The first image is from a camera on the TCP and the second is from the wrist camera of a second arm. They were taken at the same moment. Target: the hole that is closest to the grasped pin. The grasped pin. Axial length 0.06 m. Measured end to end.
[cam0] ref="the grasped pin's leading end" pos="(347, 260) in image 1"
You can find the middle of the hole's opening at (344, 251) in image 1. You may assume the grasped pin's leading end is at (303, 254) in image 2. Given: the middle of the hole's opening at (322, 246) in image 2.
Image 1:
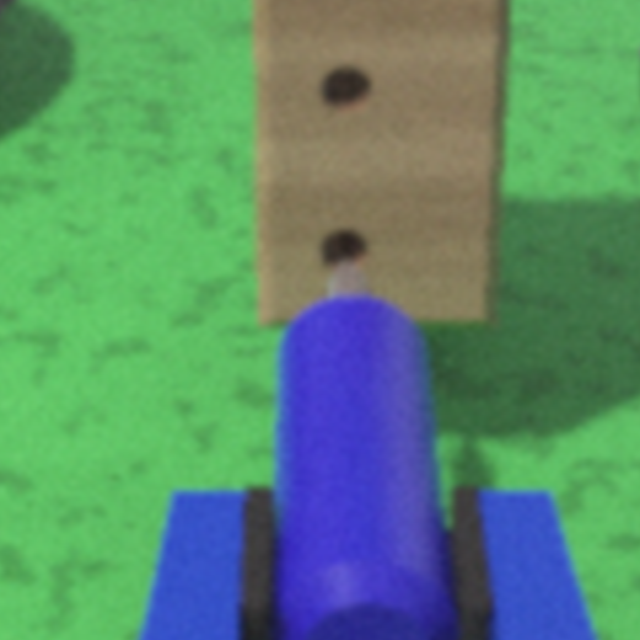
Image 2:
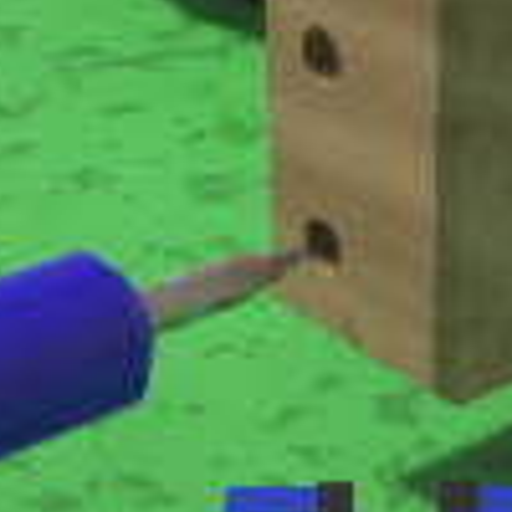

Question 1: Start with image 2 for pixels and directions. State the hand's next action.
It's lined up and straight, so push it straight in.
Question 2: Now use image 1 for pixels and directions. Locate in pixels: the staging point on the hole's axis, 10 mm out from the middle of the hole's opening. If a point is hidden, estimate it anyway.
(346, 299)
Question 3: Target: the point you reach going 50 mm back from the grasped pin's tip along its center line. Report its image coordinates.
(362, 567)
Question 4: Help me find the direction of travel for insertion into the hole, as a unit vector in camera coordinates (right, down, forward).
[0.00, -0.50, 0.87]
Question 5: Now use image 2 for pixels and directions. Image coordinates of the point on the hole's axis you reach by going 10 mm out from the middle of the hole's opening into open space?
(223, 284)
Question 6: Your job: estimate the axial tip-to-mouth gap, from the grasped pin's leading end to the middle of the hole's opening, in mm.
2.1 mm
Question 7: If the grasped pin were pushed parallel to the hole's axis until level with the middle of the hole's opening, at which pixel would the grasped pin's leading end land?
(324, 247)
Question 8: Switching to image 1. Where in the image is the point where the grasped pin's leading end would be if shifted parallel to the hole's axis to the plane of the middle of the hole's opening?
(346, 250)
